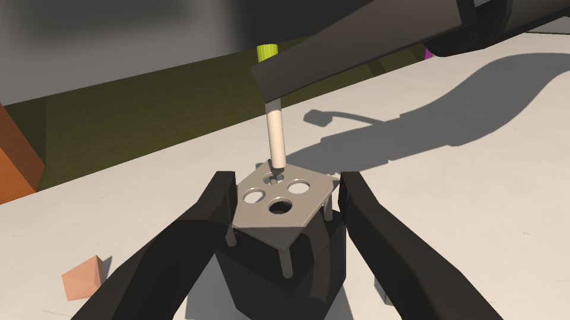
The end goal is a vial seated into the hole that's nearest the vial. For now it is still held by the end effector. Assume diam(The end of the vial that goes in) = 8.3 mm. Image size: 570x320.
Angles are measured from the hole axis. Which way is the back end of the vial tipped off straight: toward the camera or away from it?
The back end is tipped away from the camera.

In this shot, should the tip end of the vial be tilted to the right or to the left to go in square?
It should be tilted to the right.

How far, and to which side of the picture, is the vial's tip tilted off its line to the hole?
3° to the left
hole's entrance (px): (273, 177)
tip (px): (279, 166)
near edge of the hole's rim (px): (274, 183)
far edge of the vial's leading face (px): (278, 164)
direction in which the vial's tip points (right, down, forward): [0.09, 0.96, 0.26]

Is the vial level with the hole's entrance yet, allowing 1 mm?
no
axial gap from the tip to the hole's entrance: 0.0077 m
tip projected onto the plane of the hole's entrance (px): (280, 177)
